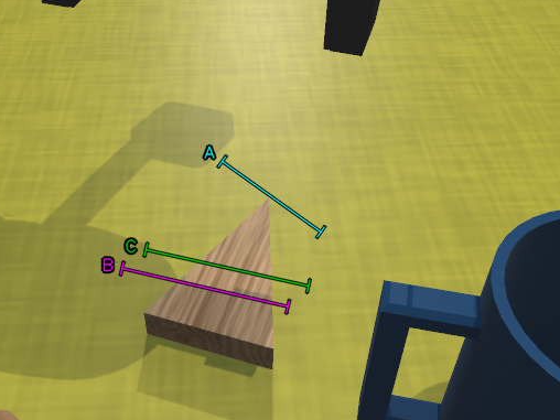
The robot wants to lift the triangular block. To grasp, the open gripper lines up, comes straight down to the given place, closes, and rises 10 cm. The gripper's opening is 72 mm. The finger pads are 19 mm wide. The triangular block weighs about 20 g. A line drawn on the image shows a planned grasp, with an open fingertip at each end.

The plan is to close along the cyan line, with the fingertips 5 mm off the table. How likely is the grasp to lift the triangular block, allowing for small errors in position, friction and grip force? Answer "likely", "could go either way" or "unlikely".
unlikely
